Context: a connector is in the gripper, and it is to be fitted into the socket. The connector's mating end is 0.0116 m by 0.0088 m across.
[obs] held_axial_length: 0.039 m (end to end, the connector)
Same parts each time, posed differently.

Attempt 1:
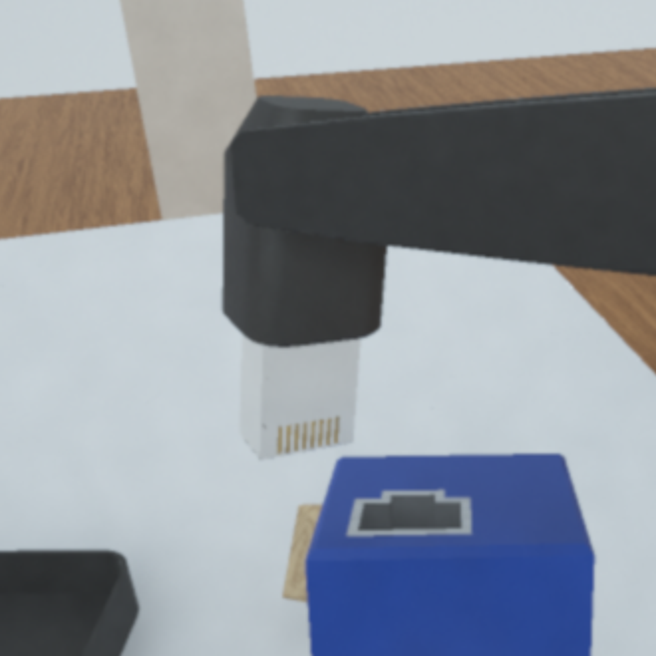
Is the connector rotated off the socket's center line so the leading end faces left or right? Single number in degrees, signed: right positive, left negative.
-6

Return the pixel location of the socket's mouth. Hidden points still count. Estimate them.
(411, 516)

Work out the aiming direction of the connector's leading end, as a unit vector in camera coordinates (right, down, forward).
[-0.12, 0.93, 0.36]

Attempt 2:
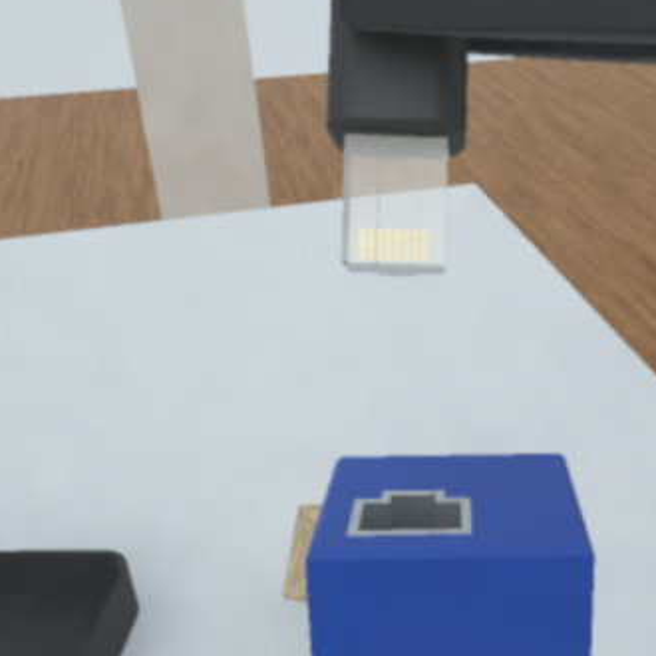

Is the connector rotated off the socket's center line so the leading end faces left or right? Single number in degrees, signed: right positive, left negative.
-3

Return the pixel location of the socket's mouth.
(411, 516)

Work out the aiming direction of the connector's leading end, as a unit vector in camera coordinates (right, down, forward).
[-0.02, 1.00, -0.07]

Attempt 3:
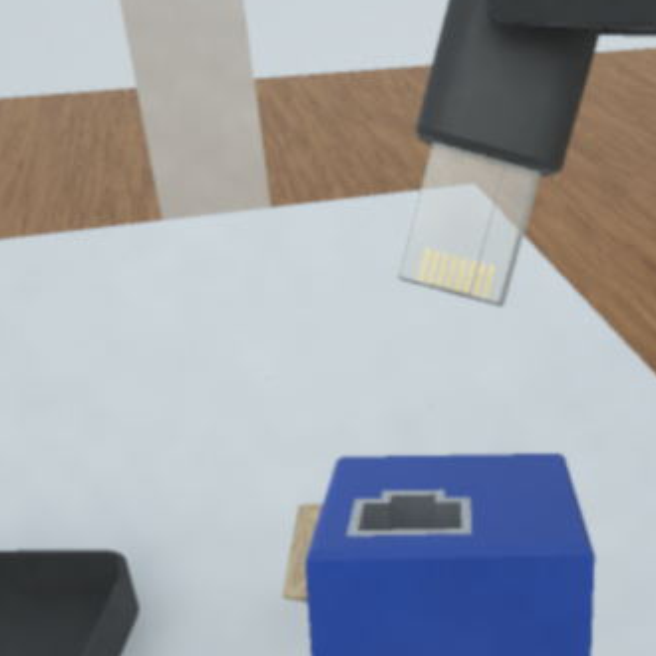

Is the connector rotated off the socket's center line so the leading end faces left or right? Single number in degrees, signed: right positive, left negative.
-16

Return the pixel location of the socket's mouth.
(411, 516)

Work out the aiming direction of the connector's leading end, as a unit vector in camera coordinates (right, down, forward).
[-0.26, 0.96, 0.11]

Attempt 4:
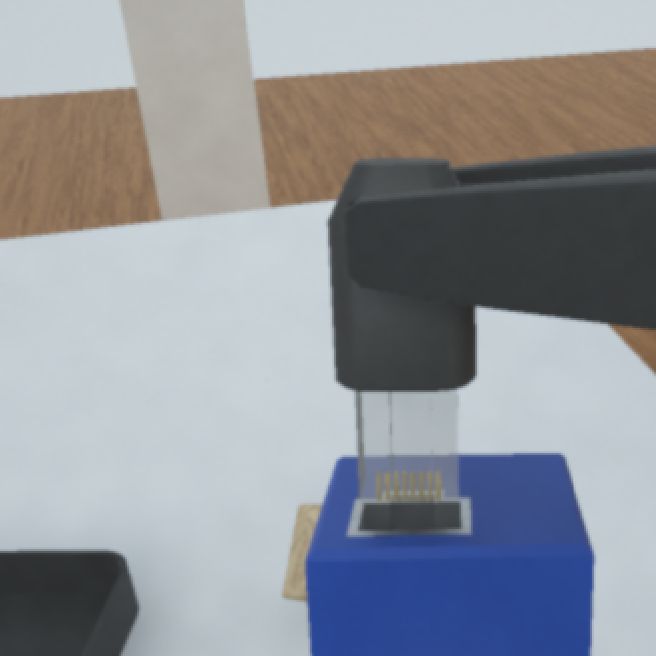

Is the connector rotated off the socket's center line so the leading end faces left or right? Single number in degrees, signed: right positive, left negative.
0

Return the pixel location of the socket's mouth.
(411, 516)

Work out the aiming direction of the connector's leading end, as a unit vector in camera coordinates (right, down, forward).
[0.00, 0.96, 0.27]

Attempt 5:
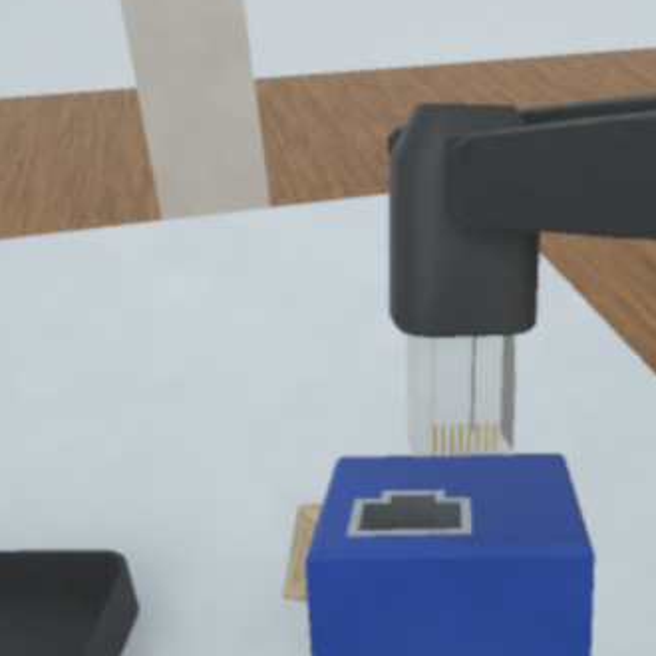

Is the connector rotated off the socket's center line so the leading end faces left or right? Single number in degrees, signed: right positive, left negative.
-2

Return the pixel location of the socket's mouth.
(411, 516)

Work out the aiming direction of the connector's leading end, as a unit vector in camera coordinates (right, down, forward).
[-0.02, 0.97, 0.24]

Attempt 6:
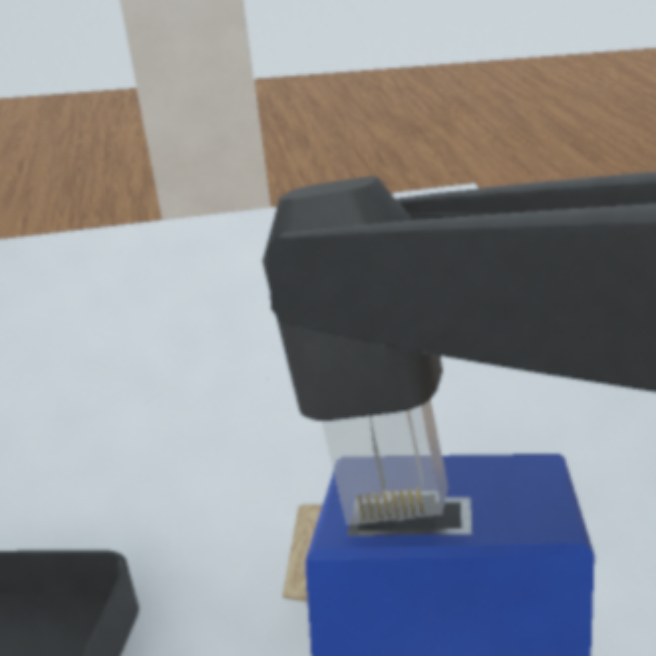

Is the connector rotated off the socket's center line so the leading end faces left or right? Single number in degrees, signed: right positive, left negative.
9

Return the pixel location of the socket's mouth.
(411, 516)

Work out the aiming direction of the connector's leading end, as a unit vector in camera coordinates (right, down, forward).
[0.16, 0.93, 0.32]
